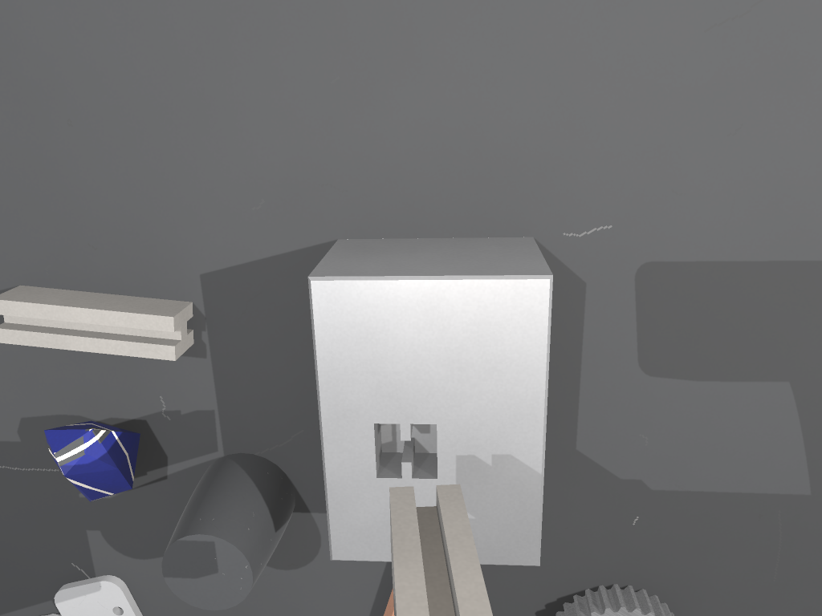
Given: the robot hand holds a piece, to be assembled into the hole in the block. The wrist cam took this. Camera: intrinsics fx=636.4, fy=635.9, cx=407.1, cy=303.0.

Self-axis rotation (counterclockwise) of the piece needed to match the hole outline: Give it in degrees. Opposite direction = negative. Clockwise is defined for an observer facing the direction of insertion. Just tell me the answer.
1
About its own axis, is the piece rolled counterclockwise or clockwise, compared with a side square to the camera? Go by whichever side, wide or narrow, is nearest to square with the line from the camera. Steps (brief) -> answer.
Across its tip, its midline runs from [390, 518] to [459, 514]
Square to the camera, that would run from [390, 521] to [459, 511]
So it's rolled about 7° clockwise
So: Clockwise
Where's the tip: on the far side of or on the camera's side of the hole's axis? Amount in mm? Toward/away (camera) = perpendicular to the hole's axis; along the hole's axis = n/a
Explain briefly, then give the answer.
Tip at [425, 516], hole at [406, 451]
Gap along the axis ≈ 33.2 mm
Pushed straight in, it lands at [431, 430]
Its miss has a component of 24.5 px towards the camera
Scale that way ≈ 3.61 px/mm
Offset = 24.5 / 3.61 = 6.8 mm
So: Camera's side, 6.8 mm
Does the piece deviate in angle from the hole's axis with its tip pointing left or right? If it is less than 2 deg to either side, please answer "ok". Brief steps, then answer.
Tip at [425, 516]
20 mm back along its center line: [435, 590]
If it were straight, that would be at [419, 593]
The difference has a component of 15.9 px right
At about 6.17 px/mm, that's 15.9 / 6.17 = 2.6 mm
Its tail end leans asin(2.6 / 20) = 7° that way, so its tip points left
So: Left
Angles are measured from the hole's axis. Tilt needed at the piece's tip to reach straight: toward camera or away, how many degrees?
Toward, 3°
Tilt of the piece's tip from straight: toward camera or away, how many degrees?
Away, 3°
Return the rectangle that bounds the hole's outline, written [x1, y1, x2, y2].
[374, 423, 437, 478]
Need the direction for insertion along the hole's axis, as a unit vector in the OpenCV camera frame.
[0.07, -0.31, 0.95]
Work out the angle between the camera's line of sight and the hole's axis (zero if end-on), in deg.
32 deg
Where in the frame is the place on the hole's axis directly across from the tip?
[393, 541]
